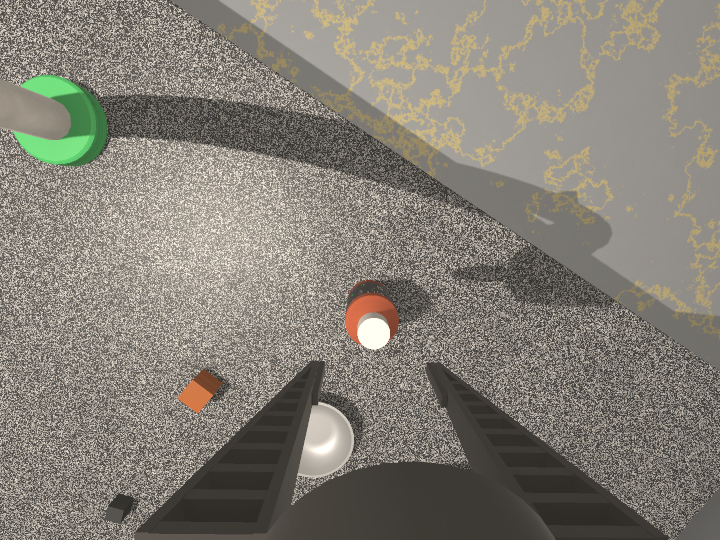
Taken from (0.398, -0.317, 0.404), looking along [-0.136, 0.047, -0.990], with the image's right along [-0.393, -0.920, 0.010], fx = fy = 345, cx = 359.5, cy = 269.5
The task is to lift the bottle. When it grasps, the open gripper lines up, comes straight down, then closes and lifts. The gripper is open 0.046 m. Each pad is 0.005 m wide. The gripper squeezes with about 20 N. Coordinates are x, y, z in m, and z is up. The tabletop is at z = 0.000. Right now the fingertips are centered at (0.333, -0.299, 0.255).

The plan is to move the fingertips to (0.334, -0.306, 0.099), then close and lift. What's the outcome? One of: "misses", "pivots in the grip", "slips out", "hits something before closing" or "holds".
misses

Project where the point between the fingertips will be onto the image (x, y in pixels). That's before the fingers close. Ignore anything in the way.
(372, 290)

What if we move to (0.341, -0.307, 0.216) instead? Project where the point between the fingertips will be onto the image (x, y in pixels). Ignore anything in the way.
(380, 320)

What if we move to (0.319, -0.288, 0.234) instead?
(365, 381)

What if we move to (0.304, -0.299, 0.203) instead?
(389, 372)

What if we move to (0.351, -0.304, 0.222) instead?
(368, 308)
